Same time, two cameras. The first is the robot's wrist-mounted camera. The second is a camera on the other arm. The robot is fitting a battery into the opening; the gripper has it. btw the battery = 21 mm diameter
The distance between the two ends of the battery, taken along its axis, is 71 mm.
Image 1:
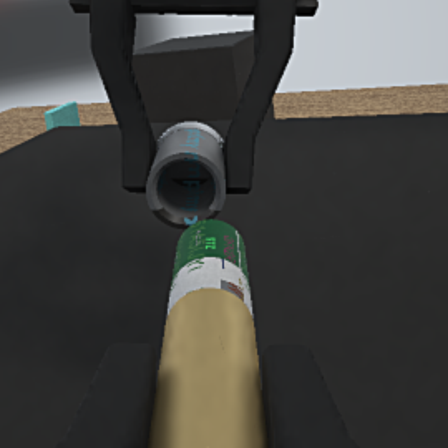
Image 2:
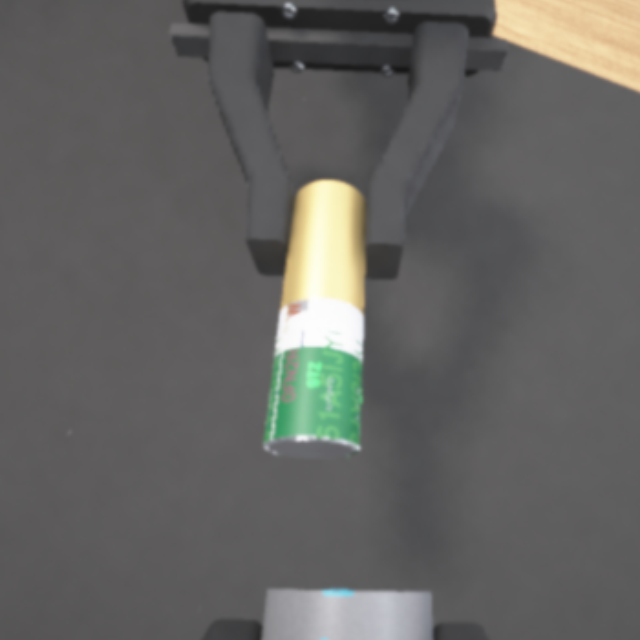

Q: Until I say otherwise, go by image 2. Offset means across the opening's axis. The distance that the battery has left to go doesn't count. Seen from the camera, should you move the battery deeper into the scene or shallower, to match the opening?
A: Shallower

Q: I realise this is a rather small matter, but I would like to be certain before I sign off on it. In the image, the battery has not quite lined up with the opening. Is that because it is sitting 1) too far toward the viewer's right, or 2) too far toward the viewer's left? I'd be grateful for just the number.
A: 2
